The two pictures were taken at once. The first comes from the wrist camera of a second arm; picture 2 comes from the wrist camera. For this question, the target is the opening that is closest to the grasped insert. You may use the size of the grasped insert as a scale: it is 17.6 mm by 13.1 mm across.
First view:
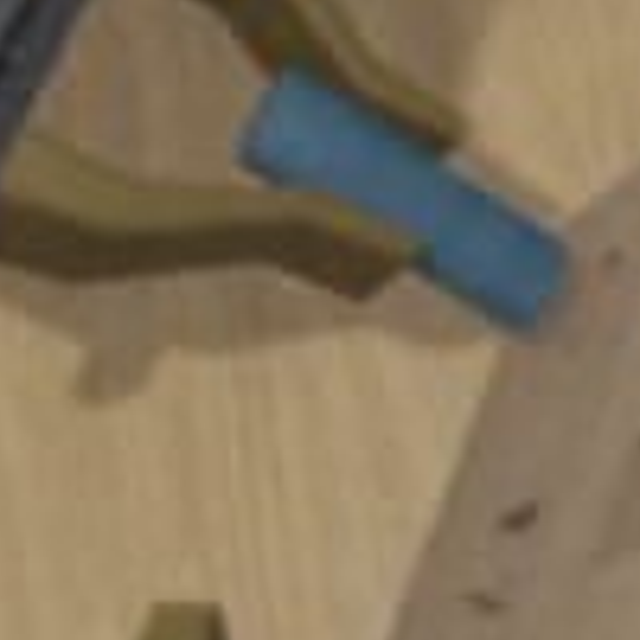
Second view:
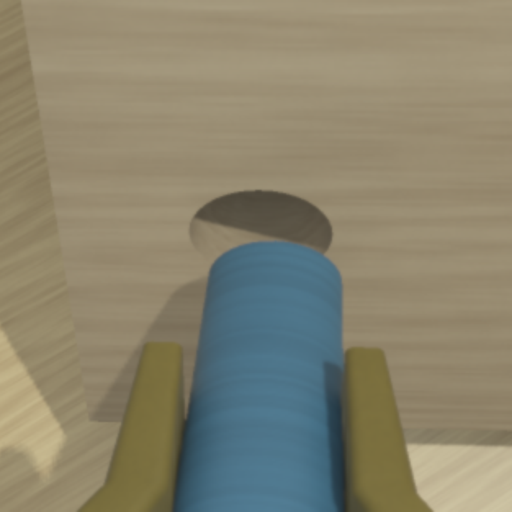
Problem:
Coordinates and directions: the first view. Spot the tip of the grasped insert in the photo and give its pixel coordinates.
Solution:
(539, 287)

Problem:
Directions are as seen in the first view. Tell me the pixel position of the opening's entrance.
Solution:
(591, 301)

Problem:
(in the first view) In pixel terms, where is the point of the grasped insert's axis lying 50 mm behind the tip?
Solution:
(271, 120)

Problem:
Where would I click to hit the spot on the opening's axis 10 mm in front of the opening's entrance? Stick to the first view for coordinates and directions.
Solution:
(538, 272)

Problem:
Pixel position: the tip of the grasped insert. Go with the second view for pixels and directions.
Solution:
(275, 278)

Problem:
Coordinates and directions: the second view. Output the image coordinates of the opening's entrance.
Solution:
(260, 233)

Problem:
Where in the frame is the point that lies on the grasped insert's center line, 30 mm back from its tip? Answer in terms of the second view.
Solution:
(262, 451)

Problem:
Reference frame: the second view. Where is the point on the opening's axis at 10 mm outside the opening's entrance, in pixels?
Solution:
(257, 283)

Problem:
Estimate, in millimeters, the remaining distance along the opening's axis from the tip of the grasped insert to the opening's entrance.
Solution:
9.0 mm

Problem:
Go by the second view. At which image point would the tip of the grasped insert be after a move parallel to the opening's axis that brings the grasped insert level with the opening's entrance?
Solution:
(277, 234)

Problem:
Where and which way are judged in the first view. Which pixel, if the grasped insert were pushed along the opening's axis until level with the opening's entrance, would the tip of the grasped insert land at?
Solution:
(587, 313)

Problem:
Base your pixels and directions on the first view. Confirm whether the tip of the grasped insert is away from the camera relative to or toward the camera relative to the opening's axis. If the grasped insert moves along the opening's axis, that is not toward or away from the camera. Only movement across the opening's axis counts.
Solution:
toward

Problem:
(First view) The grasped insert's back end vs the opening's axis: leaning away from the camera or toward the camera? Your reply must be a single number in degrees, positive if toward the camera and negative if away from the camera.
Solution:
4

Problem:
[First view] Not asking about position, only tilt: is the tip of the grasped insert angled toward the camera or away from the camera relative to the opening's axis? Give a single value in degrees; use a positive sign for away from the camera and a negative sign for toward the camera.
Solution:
4

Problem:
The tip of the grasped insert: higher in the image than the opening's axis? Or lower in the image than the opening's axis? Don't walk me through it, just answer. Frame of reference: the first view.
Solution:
lower

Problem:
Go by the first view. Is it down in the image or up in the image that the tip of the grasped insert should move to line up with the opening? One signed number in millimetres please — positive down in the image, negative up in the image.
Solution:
-2.0

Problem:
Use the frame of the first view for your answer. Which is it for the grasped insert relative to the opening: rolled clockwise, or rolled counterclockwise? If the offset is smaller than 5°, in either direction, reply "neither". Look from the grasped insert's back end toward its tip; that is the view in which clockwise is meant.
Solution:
neither

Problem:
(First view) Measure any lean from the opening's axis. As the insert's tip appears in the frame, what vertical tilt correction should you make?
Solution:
Tip tilted up

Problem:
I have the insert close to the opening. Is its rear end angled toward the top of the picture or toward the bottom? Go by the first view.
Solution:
Top
